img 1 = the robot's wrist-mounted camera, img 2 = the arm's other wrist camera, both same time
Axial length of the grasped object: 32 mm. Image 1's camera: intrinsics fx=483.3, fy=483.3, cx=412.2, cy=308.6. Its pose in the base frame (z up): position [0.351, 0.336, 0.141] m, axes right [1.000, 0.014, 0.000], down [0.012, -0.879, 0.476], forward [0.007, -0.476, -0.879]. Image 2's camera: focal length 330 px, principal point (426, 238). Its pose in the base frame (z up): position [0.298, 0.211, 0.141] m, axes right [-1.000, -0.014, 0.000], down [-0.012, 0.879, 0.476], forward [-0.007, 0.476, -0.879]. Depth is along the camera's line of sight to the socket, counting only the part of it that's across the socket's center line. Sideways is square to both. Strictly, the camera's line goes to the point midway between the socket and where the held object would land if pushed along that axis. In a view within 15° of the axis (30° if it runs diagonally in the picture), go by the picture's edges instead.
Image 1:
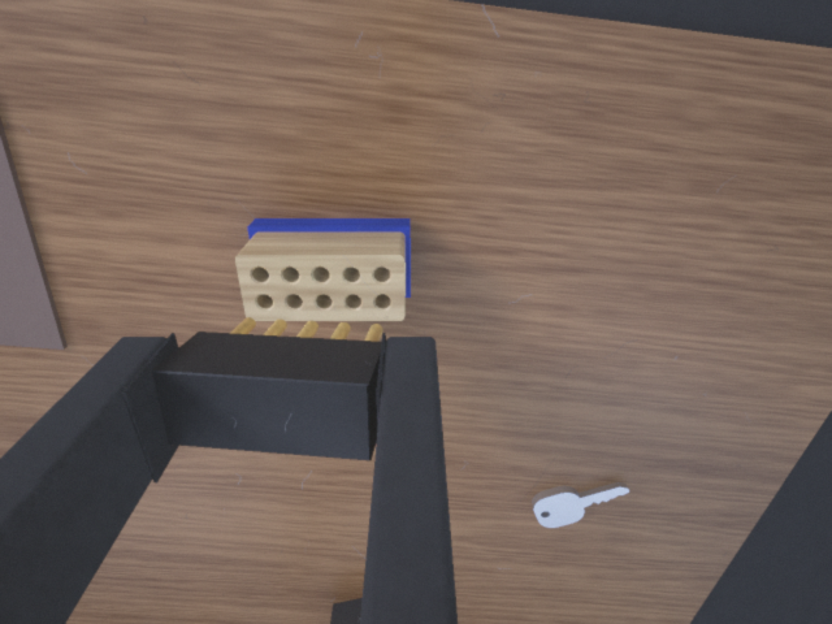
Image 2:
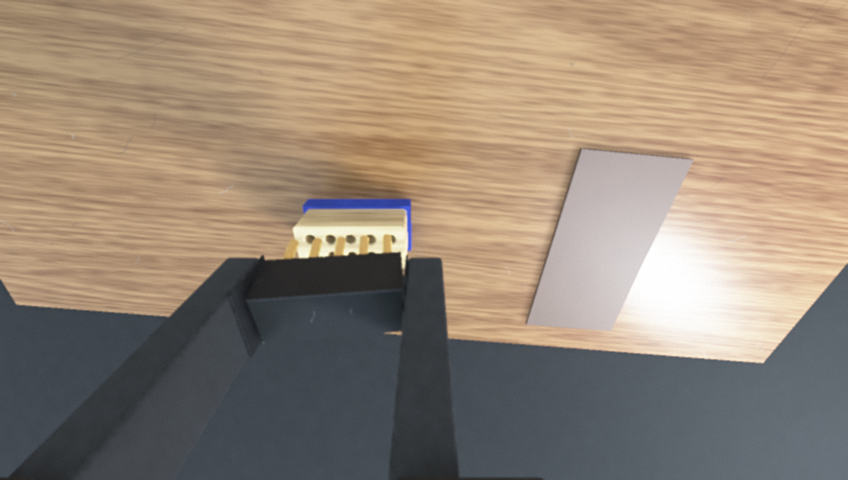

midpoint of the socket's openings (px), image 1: (322, 289)
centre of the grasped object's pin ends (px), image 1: (313, 340)
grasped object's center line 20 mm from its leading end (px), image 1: (285, 382)
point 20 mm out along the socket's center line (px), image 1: (308, 327)
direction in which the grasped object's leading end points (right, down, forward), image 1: [0.11, -0.38, 0.92]
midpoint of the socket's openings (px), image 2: (351, 248)
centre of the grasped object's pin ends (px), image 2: (342, 249)
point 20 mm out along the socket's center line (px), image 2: (339, 276)
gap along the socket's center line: 14 mm
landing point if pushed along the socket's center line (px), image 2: (350, 231)
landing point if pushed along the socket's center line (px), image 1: (322, 314)
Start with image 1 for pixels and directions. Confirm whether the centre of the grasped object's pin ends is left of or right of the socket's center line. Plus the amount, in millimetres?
2 mm right
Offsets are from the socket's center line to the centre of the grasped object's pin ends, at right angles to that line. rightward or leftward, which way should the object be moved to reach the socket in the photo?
leftward
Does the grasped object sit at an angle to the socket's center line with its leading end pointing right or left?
right
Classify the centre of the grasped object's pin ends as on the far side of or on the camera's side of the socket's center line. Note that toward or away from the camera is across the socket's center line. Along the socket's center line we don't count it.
far side
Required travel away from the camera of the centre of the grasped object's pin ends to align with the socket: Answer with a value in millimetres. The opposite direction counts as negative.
-7
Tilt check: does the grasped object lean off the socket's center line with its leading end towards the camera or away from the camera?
away
